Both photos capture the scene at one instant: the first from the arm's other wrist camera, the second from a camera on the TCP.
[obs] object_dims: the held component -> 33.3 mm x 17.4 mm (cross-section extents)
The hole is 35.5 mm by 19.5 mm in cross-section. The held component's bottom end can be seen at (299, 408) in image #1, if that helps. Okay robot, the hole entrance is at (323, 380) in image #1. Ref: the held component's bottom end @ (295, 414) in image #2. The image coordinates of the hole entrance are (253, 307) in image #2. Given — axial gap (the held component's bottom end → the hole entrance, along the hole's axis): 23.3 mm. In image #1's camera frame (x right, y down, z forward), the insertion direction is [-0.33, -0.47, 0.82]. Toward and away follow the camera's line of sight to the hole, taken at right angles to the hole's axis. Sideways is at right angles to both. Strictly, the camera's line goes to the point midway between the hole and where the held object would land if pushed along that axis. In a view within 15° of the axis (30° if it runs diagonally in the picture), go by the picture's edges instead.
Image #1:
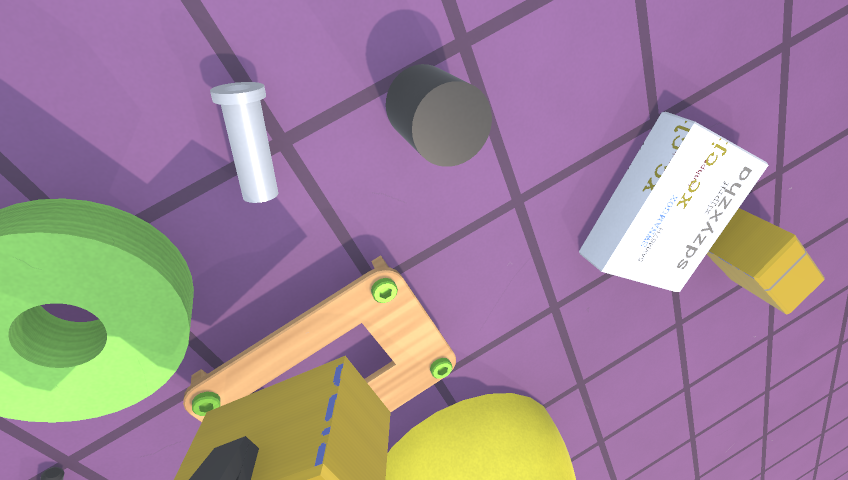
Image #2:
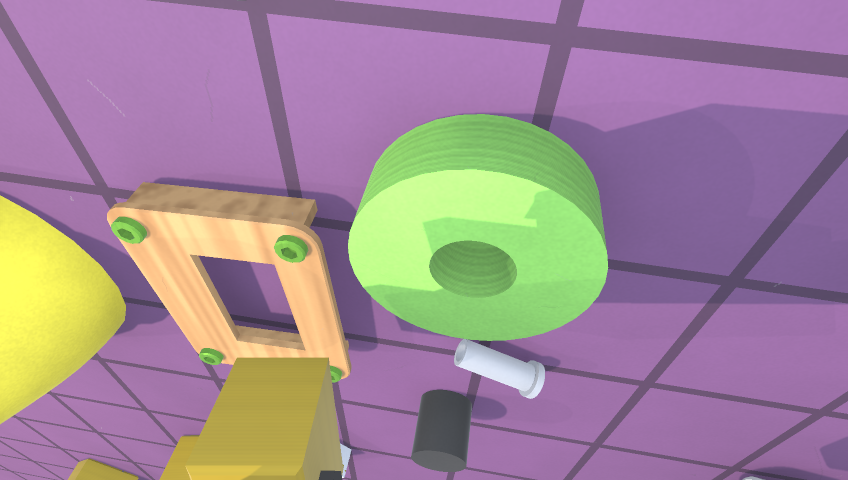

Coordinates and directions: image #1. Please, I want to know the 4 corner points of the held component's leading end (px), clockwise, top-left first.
(215, 409), (344, 357), (384, 406), (260, 452)

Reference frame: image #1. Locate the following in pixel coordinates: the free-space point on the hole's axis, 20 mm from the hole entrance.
(337, 441)

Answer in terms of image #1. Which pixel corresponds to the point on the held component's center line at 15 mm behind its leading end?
(280, 475)

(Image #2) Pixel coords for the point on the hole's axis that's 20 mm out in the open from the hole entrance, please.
(216, 383)

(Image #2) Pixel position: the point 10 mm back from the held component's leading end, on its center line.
(283, 456)

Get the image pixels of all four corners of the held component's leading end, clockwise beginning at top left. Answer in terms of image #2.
(244, 357), (325, 357), (339, 462), (270, 462)

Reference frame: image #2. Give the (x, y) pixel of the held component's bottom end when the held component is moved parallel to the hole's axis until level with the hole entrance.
(328, 320)

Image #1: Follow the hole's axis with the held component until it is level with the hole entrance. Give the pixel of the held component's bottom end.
(288, 336)

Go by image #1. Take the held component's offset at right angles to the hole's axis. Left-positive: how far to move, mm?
-6 mm

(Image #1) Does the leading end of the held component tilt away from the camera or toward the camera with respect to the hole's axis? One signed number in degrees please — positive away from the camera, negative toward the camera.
0.7

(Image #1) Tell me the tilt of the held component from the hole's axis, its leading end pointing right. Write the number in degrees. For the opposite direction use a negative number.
19.4

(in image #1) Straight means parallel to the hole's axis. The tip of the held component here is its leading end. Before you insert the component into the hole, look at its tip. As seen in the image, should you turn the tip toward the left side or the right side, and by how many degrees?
The left side, 19.4 degrees

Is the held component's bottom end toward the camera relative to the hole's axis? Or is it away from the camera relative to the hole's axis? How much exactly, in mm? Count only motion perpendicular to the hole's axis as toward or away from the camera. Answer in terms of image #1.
Toward, 17 mm

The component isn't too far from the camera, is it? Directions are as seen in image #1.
No, it isn't.
